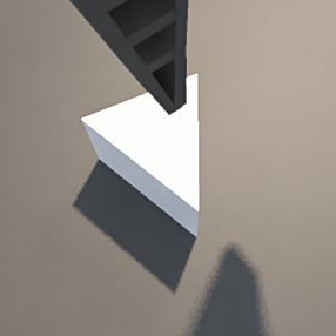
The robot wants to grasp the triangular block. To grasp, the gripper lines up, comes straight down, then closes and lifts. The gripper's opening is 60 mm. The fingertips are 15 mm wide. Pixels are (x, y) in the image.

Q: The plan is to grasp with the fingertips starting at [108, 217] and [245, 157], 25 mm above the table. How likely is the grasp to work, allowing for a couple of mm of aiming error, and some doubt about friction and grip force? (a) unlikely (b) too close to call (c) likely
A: c
